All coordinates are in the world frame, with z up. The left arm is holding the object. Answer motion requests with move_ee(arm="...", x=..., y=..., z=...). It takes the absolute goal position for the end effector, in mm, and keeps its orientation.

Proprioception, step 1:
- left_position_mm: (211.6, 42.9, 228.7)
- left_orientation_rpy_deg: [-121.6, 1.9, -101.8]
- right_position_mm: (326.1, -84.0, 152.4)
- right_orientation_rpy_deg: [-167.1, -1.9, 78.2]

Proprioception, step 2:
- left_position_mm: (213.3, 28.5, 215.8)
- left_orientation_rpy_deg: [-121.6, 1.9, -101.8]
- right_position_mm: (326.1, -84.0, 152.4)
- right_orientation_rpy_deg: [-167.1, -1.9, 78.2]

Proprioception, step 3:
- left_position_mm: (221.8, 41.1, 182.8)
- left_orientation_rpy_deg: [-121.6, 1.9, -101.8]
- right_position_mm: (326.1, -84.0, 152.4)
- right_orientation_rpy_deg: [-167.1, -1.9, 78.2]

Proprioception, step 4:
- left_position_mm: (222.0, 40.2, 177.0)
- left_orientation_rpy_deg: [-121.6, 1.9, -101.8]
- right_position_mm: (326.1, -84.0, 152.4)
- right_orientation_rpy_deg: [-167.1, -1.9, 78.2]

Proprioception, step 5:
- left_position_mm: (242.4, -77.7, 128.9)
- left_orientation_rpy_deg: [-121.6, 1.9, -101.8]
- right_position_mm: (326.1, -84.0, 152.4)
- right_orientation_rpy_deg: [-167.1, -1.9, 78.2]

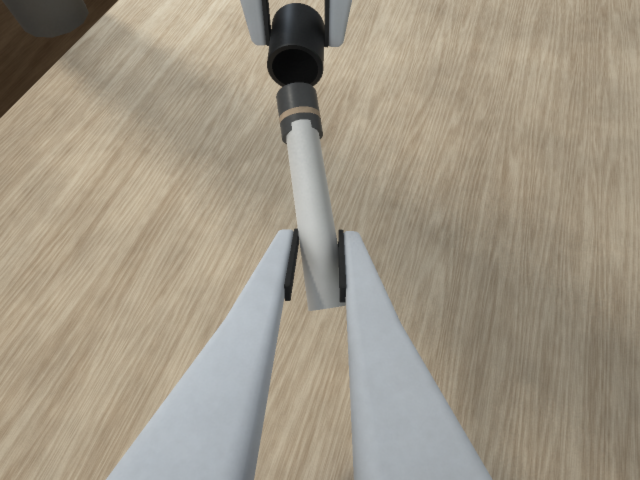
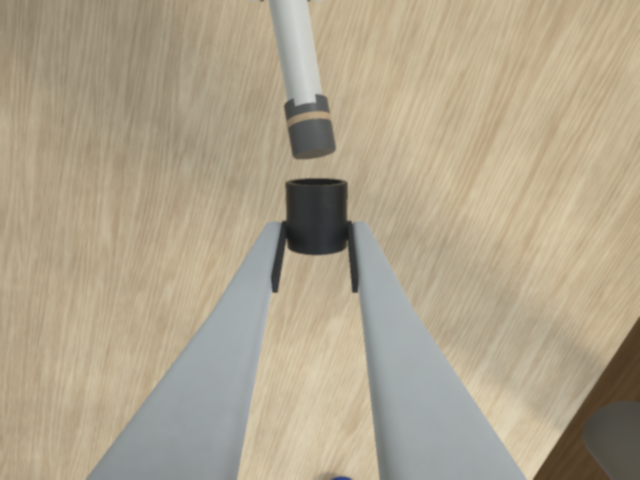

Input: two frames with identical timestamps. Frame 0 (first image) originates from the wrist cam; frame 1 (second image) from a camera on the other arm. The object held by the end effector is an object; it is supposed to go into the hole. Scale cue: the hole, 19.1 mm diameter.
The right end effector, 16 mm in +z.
move_ee(arm="right", x=326.1, y=-84.0, z=168.4)
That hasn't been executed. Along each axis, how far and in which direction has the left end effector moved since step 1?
(30.8, -120.6, -99.8)
